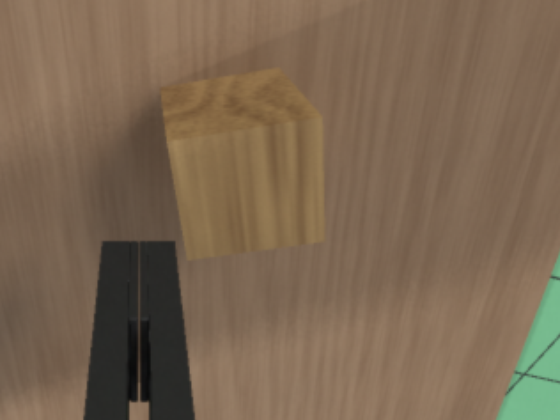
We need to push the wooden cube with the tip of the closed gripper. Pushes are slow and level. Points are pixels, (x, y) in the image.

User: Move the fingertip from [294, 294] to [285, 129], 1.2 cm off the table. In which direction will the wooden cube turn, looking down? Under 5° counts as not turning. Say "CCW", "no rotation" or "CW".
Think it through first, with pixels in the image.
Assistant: In the image, it goes mostly up.
The center of mass is at [235, 158]. Projected to the push's height, it's at [231, 147].
The push's line passes right of the center of mass.
Pushing up, right of the center of mass, turns it counterclockwise.
Answer: CCW
